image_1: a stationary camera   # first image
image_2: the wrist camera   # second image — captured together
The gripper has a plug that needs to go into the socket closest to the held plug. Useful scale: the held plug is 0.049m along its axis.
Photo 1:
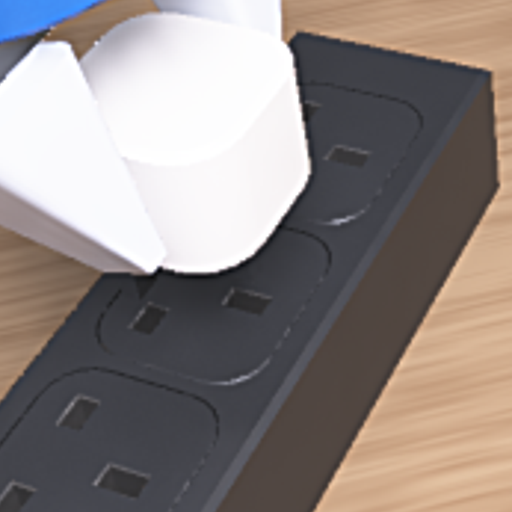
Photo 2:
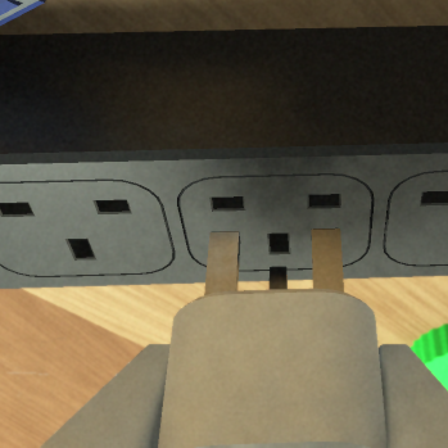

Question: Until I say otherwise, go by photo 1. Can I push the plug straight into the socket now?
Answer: Yes. It's lined up and straight, so guide it straight in.
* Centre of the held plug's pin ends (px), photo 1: (208, 264)
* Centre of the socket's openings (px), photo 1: (215, 292)
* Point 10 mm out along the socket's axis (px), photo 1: (208, 258)
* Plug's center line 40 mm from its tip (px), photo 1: (174, 114)
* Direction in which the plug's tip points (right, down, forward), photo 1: [0.06, 0.79, 0.62]
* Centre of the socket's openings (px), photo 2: (277, 226)
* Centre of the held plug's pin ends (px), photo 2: (277, 257)
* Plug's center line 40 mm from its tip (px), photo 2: (275, 442)
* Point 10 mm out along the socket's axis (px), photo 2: (277, 263)
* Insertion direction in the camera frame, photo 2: [-0.03, -0.70, 0.71]
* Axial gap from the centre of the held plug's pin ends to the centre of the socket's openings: 8.4 mm
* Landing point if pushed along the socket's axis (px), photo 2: (277, 226)
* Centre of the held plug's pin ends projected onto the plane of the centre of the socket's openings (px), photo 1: (215, 292)
